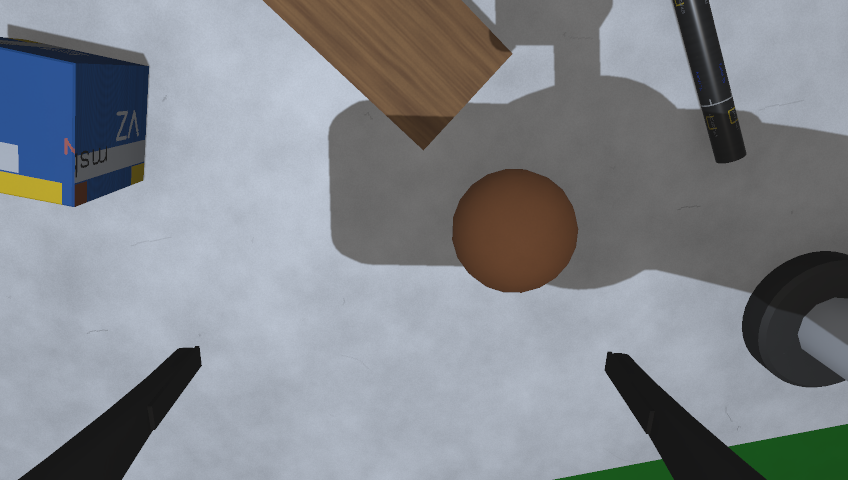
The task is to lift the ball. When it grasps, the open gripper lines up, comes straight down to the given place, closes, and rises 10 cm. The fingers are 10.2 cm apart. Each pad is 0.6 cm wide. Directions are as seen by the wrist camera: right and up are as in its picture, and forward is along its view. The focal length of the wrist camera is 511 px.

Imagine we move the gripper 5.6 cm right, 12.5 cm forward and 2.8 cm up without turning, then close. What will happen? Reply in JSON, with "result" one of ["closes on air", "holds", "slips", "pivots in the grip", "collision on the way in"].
{"result": "slips"}
